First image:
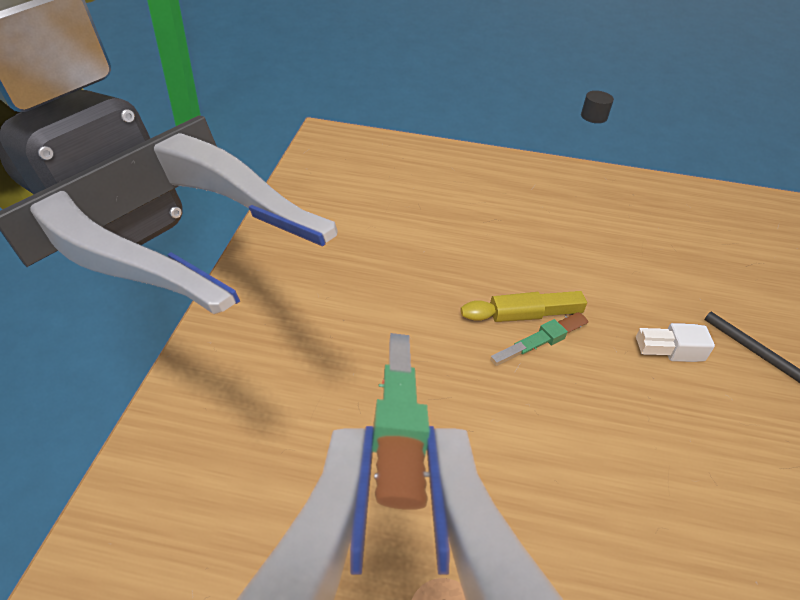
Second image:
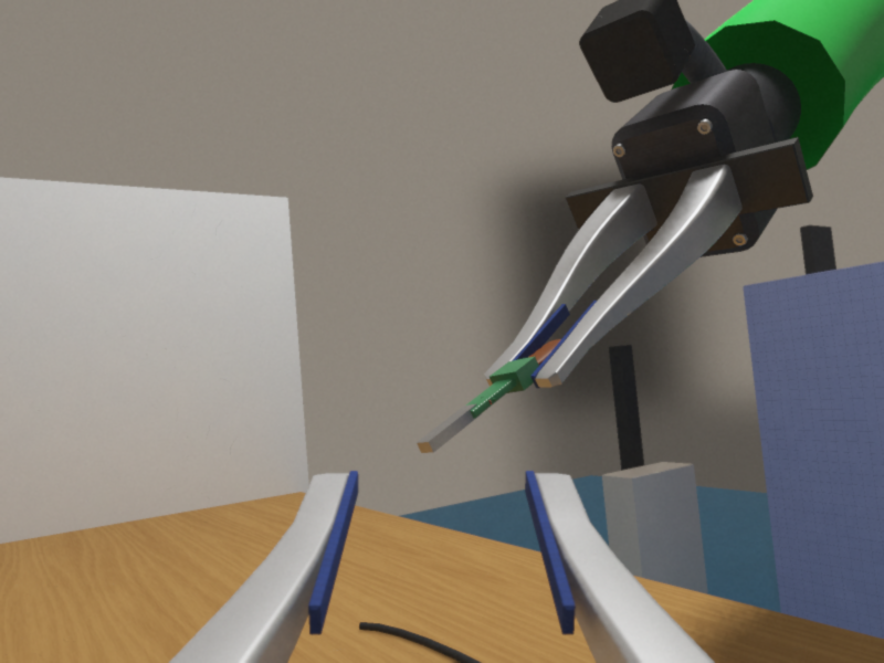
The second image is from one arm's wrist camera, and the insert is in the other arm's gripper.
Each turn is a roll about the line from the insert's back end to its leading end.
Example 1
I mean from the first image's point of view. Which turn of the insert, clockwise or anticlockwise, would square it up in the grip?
Anticlockwise
